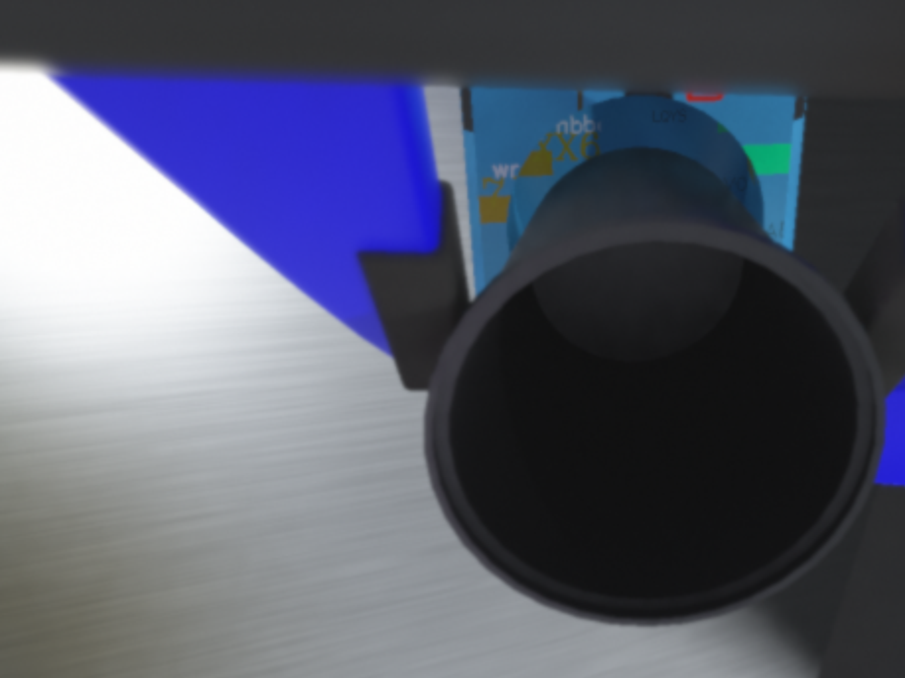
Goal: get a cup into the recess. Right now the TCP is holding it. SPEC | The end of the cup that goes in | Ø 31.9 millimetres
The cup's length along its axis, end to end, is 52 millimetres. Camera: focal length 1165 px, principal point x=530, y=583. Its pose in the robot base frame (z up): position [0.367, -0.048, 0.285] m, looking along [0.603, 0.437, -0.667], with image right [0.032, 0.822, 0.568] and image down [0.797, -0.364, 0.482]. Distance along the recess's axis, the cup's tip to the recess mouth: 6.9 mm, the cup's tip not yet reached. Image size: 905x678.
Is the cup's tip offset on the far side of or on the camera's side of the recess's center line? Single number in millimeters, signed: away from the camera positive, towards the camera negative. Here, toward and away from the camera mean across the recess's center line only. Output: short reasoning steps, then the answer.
Tip at x=635, y=262, recess at x=634, y=230
Gap along the axis ≈ 6.9 mm
Pushed straight in, it lands at x=634, y=244
Its miss has a component of 14.1 px away from the camera
Scale that way ≈ 6.68 px/mm
Offset = 14.1 / 6.68 = 2.1 mm
Answer: 2.1
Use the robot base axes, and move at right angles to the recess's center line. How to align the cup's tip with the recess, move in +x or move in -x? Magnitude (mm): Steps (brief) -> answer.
Move right ≈ 0.3 mm, along [-0.11, 0.80, 0.59]
Move away from the camera ≈ -2.1 mm, along [0.99, 0.09, 0.07]
x: 0.3 × -0.11 + -2.1 × 0.99 = -2.1 mm
Answer: 2.1 mm -x
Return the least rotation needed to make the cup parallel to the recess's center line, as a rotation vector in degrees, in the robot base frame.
[0, 0, 0]
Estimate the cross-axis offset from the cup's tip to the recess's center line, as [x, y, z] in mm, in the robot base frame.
[-2.1, 0.0, 0.0]
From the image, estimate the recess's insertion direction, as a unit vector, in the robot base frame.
[0.01, 0.60, -0.80]
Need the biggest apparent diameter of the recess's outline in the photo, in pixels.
260
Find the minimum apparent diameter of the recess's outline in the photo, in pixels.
248
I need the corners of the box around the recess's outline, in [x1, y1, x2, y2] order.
[507, 96, 764, 347]
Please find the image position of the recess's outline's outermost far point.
x=645, y=347
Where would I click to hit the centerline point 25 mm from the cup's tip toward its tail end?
x=642, y=337
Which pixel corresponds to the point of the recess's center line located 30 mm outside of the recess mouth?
x=643, y=315
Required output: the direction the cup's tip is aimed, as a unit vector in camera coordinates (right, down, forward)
[0.04, -0.60, 0.80]
